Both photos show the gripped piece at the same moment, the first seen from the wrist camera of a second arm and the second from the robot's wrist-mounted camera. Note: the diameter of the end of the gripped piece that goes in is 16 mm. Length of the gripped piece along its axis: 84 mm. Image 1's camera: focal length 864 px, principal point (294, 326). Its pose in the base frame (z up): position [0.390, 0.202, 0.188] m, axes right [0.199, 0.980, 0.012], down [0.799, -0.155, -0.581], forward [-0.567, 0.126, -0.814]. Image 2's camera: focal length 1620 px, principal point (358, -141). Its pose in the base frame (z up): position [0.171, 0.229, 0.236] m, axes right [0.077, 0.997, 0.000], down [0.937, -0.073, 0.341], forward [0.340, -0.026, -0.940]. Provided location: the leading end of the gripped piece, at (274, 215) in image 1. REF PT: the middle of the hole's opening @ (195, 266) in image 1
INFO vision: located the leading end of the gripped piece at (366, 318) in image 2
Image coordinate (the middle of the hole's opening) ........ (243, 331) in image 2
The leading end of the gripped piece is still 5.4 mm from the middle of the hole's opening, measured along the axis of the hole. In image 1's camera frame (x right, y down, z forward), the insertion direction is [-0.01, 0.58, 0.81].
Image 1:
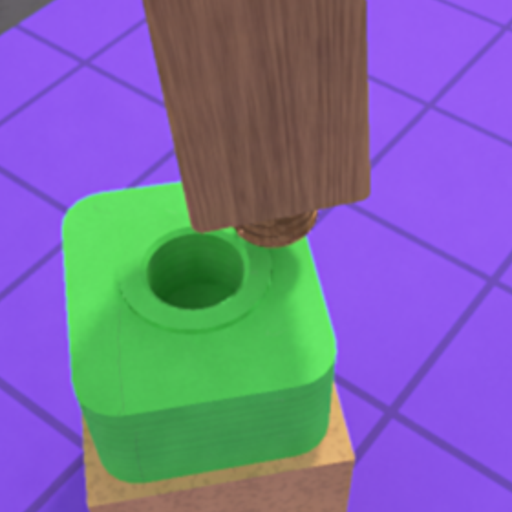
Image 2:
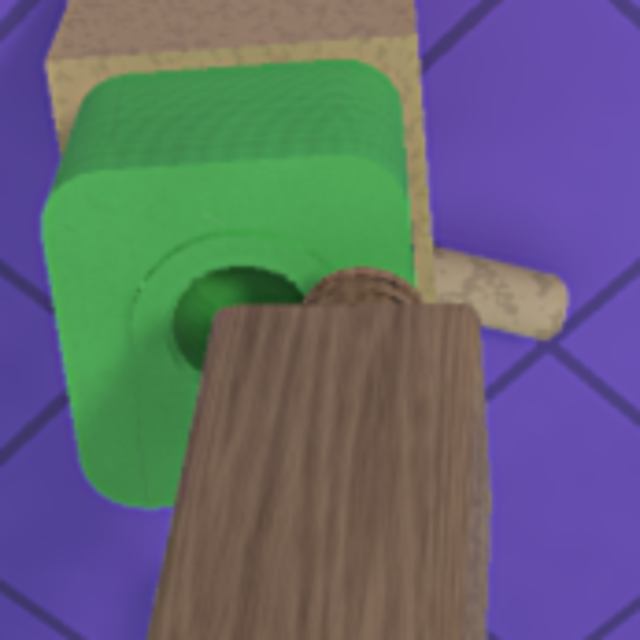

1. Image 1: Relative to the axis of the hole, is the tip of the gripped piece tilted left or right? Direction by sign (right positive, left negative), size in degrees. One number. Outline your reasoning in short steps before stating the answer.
Tip at (274, 215)
30 mm back along its center line: (258, 84)
If it were straight, that would be at (273, 77)
The difference has a component of 15.8 px left
At about 6.7 px/mm, that's 15.8 / 6.7 = 2.4 mm
Its tail end leans asin(2.4 / 30) = 5° that way, so its tip points right
Final answer: 5

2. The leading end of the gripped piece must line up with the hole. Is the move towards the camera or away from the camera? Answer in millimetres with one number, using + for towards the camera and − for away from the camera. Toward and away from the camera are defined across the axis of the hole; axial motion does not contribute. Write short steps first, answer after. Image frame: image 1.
Image 1: tip at (274, 215), hole at (195, 266)
Image 2: tip at (366, 318), hole at (243, 331)
Let g be the gap along the axis, d the offset away from image 1's camera, and s the offset to the right in image 1
s ≈ 14.8 mm
In image 1 it looks 7.4 mm out along the axis: 0.64 g + 0.77 d - 0.06 s = 7.4
In image 2 it looks -2.8 mm out along the axis: 0.59 g - 0.8 d - 0.07 s = -2.8
Solving: g = 5.5 mm, d = 6.2 mm
Final answer: 6.2

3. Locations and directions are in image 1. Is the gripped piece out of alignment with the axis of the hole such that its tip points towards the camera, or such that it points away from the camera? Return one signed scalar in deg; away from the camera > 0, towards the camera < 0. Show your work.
If it were straight, the gripped piece would be seen about 43° from end-on
It's seen about 40° from end-on
Its tail end leans 43 - 40 = 3° towards the camera, so its tip points away from the camera
Final answer: 3
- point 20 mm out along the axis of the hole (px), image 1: (184, 186)
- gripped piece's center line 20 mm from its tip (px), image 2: (351, 438)
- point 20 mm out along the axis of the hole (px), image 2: (231, 442)
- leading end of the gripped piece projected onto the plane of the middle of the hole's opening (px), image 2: (365, 291)
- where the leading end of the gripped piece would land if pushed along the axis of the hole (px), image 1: (275, 235)
